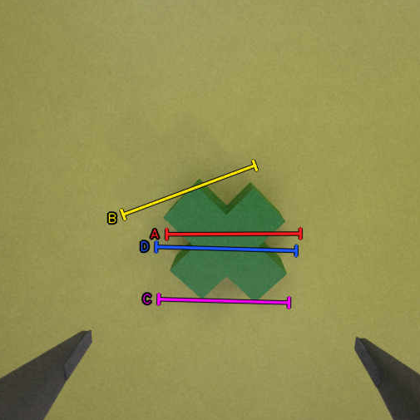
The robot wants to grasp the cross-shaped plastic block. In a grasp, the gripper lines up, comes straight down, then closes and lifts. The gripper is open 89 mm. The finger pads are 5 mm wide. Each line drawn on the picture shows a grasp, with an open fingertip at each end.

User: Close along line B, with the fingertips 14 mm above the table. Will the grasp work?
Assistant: No.
